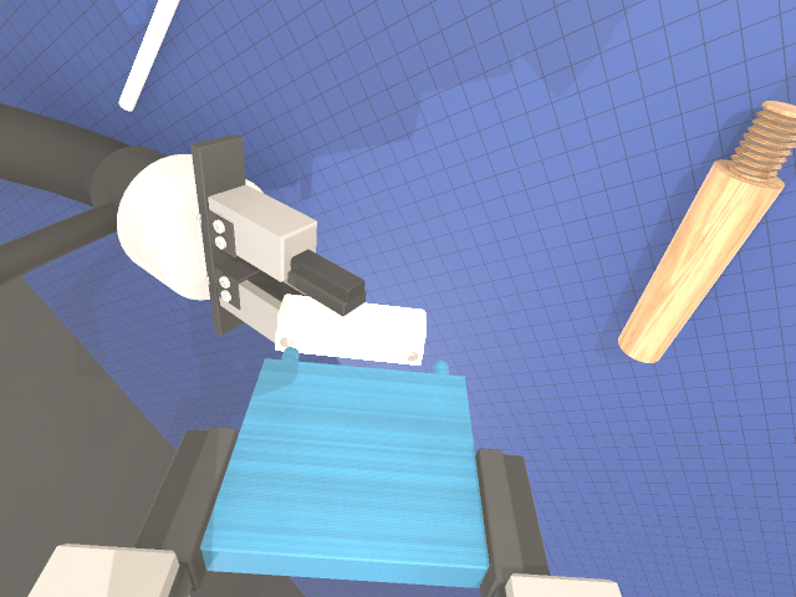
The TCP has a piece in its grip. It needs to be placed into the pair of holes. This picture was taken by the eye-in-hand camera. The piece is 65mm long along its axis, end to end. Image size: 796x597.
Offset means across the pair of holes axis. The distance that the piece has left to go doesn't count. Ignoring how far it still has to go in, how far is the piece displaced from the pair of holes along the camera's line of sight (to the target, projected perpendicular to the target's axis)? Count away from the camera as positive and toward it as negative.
-19 mm
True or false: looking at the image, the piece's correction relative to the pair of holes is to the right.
False
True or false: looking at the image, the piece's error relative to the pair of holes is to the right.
True
